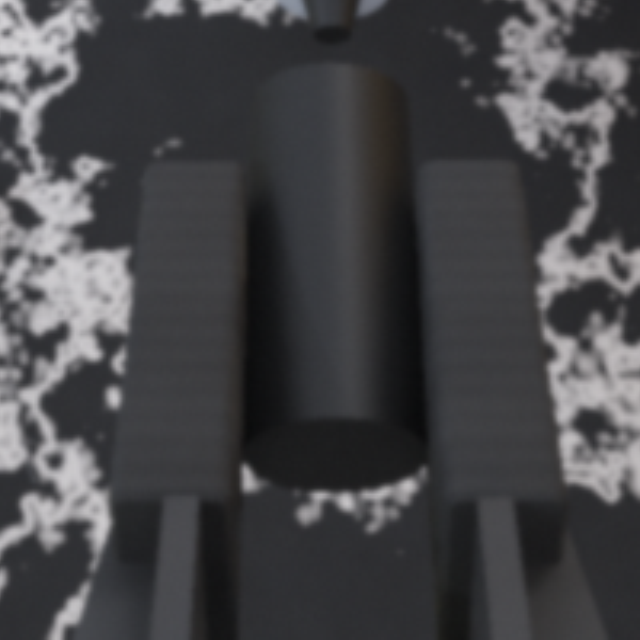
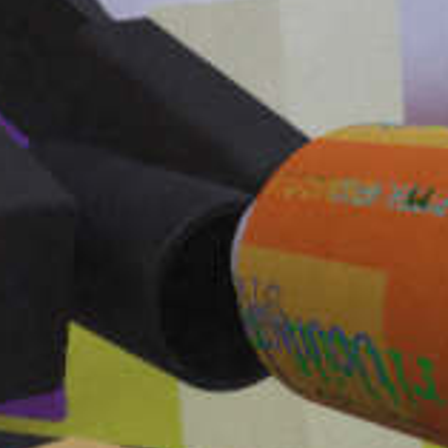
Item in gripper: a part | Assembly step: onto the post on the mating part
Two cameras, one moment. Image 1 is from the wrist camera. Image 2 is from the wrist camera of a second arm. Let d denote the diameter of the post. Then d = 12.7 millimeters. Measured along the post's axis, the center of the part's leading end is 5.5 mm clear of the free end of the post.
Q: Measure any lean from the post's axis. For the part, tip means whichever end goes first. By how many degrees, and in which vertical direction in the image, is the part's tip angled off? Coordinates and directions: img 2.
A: 5° down
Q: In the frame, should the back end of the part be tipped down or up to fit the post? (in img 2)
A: down
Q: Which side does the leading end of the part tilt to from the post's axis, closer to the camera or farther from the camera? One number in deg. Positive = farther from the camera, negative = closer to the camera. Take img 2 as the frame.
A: 2
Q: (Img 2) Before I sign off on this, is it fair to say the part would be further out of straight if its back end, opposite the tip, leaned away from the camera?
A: No
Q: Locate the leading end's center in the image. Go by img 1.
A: (329, 106)
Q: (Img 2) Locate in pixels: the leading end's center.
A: (235, 296)
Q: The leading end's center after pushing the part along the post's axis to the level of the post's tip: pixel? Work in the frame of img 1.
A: (328, 57)
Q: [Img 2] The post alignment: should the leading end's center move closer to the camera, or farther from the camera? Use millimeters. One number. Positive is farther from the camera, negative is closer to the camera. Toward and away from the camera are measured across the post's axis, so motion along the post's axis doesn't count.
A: -1.9
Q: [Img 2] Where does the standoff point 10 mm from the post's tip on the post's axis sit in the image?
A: (199, 235)
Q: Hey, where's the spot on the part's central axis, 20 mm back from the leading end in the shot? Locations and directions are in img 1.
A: (332, 294)
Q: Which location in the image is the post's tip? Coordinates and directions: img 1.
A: (331, 34)
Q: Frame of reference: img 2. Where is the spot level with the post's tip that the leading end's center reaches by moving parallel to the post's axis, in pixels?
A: (272, 306)
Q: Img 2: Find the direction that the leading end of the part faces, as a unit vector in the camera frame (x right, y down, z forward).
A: [0.30, 0.23, -0.92]
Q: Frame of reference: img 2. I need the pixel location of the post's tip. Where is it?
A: (265, 248)
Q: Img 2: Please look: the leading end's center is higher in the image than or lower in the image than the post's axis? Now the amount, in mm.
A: 4.1 mm lower
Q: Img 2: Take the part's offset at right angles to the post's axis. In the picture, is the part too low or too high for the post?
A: It's too low in the picture.
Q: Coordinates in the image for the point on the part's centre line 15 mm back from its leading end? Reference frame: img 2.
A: (146, 259)
